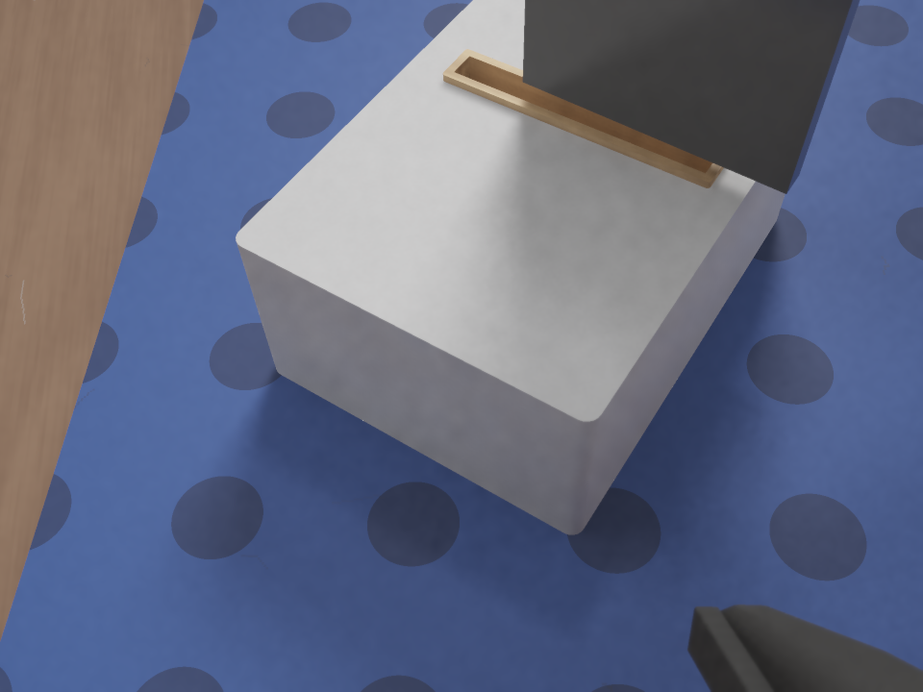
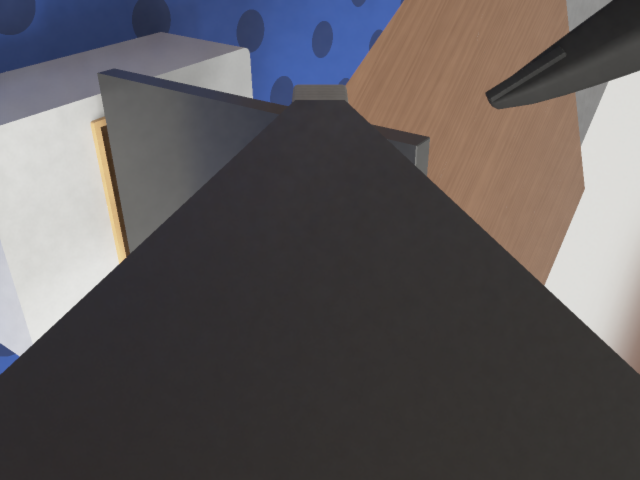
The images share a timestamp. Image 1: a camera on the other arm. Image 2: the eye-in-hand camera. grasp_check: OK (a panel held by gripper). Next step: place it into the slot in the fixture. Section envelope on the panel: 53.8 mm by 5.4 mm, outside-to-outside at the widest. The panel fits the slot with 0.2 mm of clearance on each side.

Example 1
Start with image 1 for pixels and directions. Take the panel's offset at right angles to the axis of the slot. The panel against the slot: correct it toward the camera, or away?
away
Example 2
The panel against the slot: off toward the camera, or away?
toward the camera
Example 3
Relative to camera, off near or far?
Near
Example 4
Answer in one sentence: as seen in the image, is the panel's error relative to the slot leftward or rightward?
Its error is rightward.
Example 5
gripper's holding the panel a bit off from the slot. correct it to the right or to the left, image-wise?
to the left
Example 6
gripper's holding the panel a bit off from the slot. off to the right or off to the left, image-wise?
to the right
